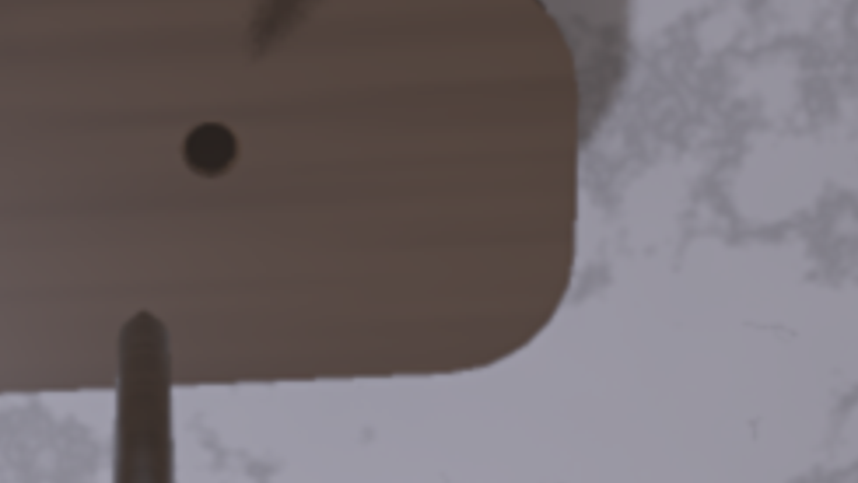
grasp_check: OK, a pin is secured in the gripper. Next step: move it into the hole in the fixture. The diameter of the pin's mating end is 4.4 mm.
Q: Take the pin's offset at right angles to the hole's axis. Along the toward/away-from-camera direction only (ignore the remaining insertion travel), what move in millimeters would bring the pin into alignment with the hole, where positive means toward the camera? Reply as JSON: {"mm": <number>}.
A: {"mm": 7.5}
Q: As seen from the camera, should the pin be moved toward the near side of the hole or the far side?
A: near
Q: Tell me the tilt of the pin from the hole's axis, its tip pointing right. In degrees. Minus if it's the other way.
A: 0
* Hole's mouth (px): [211, 148]
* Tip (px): [144, 313]
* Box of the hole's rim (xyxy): [185, 123, 237, 173]
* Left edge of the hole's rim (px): [185, 150]
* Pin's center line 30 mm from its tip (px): [143, 455]
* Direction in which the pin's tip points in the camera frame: [0.00, -0.24, 0.97]
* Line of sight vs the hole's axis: 14°
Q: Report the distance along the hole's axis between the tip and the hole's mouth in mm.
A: Hard to tell from nearly end-on: about 15 to 33 mm. A look from the side would settle it.
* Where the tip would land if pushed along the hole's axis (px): [144, 223]
